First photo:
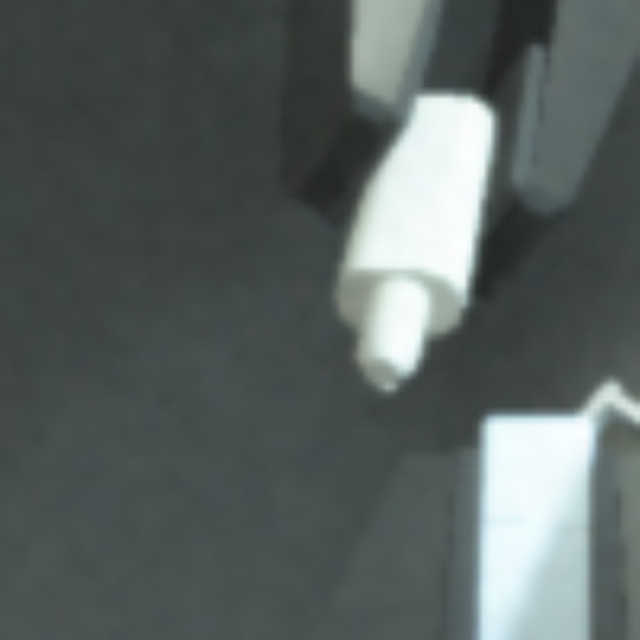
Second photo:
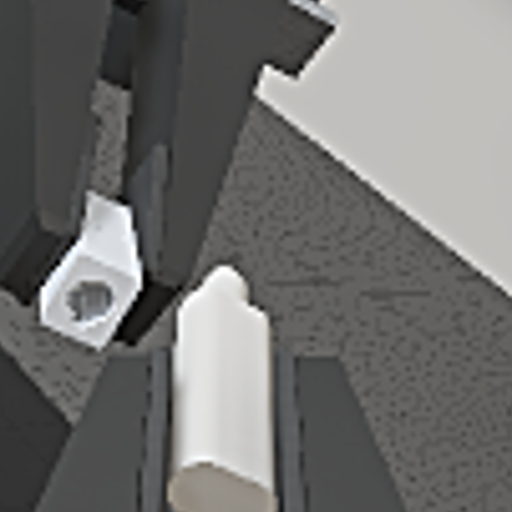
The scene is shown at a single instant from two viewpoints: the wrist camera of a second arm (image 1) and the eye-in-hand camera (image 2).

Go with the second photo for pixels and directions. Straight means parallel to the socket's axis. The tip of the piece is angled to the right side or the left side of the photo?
It is angled to the right side.
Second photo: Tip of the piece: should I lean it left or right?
Left.
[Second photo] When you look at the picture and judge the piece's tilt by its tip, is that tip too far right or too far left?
The tip is too far right.
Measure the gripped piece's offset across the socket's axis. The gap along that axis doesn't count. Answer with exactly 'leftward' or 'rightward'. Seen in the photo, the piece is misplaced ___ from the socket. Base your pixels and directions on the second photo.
rightward
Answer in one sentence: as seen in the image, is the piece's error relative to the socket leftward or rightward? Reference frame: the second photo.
Its error is rightward.
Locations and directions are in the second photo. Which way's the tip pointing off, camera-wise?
Toward the camera.
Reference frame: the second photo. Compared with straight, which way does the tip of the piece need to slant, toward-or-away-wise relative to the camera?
Away from the camera
